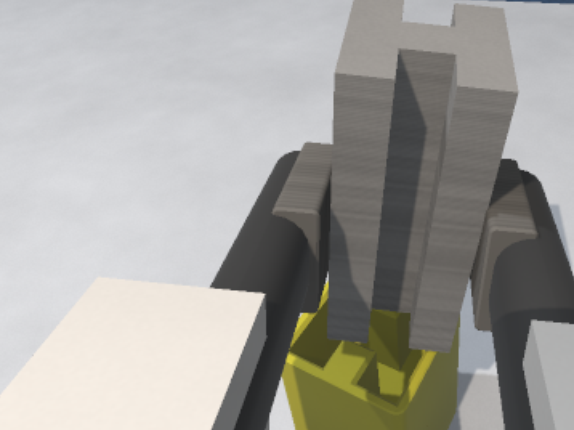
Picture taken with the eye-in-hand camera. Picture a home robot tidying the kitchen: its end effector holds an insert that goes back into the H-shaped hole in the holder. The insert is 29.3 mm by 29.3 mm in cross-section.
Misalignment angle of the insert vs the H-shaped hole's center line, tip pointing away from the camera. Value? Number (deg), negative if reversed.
4
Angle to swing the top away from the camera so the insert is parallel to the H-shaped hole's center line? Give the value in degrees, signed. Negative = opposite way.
4
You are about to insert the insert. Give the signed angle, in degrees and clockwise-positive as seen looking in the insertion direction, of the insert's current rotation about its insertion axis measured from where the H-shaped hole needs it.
-24°
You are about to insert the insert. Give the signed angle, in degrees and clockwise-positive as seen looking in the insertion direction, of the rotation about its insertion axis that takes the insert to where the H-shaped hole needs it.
+24°
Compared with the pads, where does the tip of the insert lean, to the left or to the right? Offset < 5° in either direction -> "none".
none
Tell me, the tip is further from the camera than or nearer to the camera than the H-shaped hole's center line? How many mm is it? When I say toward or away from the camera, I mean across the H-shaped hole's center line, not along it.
5.8 mm further
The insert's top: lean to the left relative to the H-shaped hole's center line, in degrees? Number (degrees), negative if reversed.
-7
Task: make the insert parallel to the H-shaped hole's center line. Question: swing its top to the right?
no
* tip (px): [392, 294]
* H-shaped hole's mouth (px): [370, 325]
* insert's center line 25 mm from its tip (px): [401, 228]
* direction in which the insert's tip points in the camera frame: [-0.07, 0.78, 0.63]
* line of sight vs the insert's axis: 37°
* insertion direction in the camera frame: [0.06, 0.81, 0.58]
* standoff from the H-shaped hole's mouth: 4.2 mm
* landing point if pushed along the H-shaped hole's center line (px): [392, 305]
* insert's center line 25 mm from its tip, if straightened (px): [387, 223]
